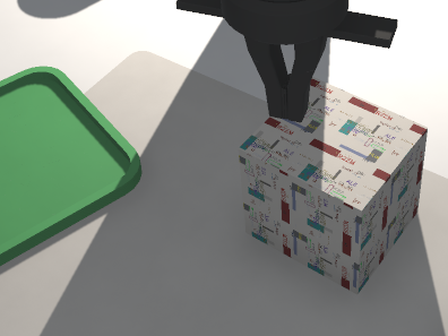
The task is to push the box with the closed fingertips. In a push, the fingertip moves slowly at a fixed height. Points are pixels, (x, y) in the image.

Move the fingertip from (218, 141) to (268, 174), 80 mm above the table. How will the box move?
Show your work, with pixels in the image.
In the image, it goes mostly right.
The center of mass is at (333, 182). Projected to the push's height, it's at (333, 153).
The push's line passes below the center of mass.
Pushing right, below the center of mass, turns it counterclockwise.
Answer: It slides, and turns counterclockwise by about 20° (seen from above).
